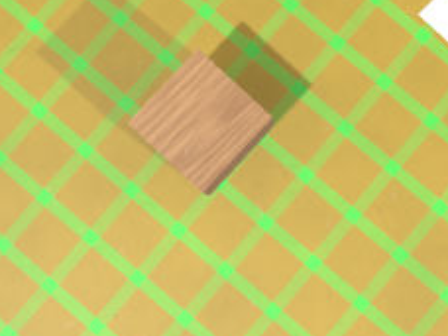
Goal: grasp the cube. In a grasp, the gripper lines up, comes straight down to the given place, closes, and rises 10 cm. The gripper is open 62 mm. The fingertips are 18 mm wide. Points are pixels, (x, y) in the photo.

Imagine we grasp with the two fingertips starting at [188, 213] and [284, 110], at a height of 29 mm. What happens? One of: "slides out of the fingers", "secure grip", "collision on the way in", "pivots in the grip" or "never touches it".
secure grip
